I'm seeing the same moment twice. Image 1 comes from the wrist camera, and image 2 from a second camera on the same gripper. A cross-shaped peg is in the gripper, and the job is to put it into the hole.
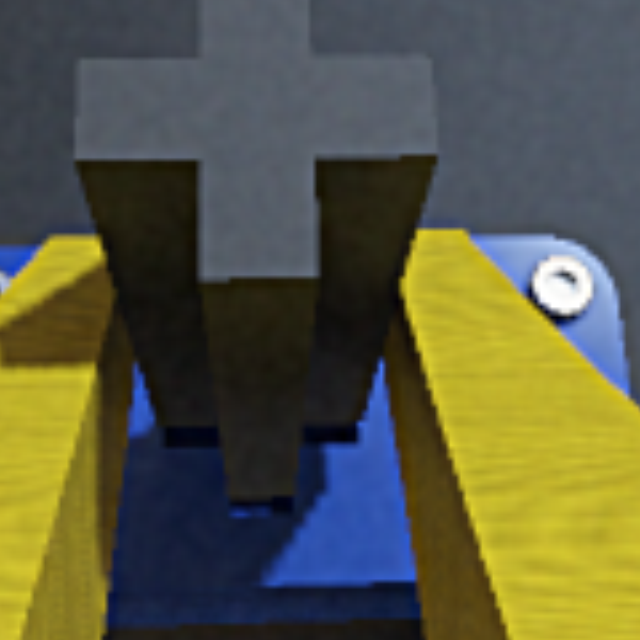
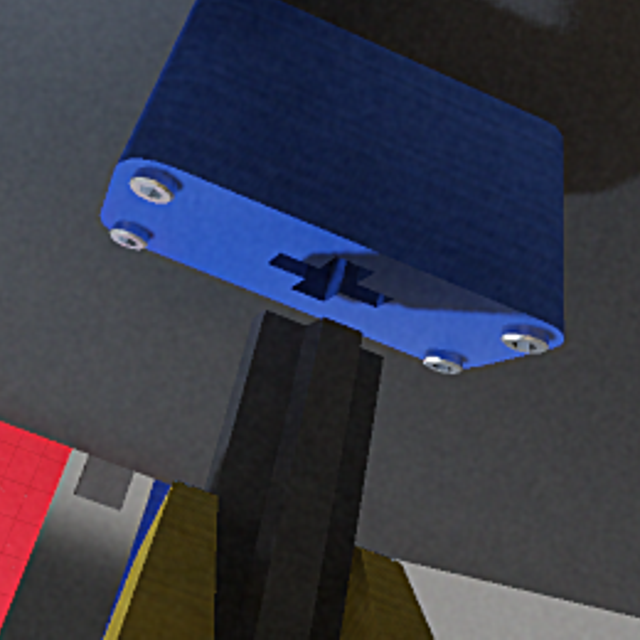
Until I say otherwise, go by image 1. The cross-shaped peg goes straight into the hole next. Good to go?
Yes. It's lined up and straight, so slide it straight in.
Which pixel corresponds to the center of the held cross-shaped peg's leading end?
[260, 392]
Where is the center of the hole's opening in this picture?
[260, 414]
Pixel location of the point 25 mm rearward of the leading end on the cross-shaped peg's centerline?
[259, 306]
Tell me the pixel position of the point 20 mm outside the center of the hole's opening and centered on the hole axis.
[259, 356]
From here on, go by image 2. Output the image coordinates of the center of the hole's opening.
[329, 281]
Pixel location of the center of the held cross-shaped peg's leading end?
[317, 336]
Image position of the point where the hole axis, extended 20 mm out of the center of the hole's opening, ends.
[297, 430]
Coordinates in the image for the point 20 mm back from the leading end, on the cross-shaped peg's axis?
[280, 503]
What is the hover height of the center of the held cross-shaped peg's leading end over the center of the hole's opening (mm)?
8.1 mm
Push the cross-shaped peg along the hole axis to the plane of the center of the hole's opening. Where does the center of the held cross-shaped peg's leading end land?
[329, 281]
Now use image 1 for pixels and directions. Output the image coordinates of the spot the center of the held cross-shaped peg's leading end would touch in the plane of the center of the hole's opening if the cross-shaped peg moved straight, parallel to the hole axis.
[260, 414]
